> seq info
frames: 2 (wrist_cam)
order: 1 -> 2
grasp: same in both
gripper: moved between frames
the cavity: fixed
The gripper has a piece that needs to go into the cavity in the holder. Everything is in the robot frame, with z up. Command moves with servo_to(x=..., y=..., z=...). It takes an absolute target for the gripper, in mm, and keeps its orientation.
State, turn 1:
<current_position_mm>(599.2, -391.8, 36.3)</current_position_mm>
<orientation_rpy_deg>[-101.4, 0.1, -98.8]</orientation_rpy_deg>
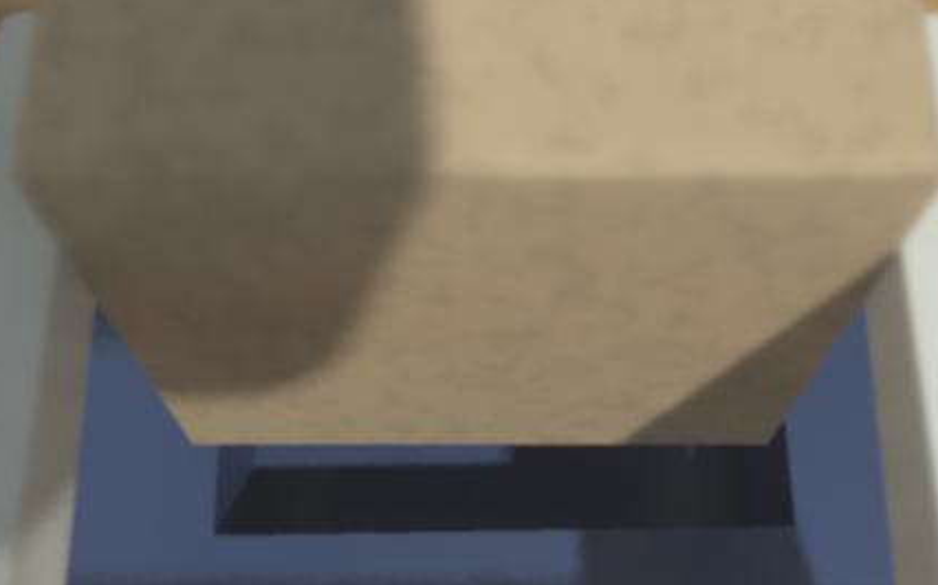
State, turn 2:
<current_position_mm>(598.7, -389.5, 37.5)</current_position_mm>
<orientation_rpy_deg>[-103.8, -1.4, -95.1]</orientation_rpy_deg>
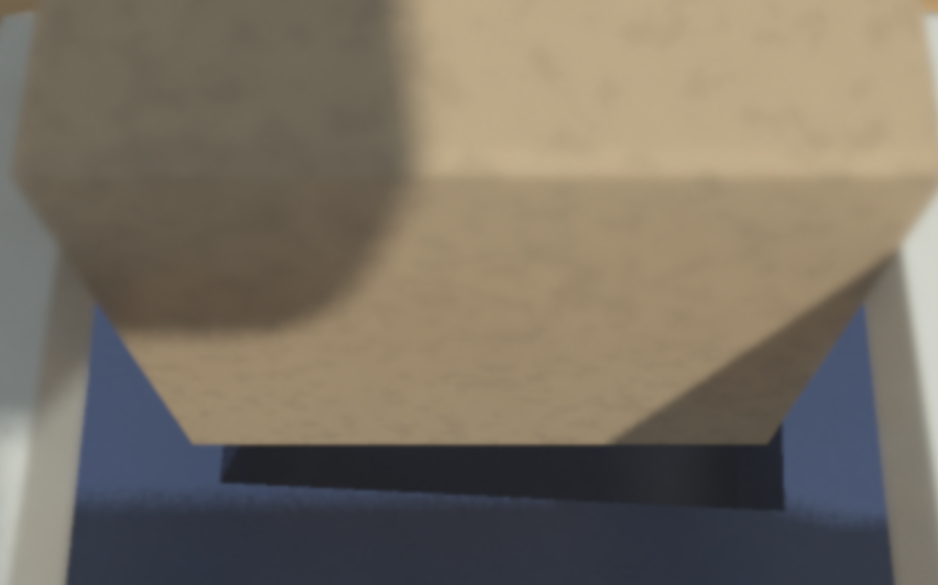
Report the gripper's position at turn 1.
(599.2, -391.8, 36.3)
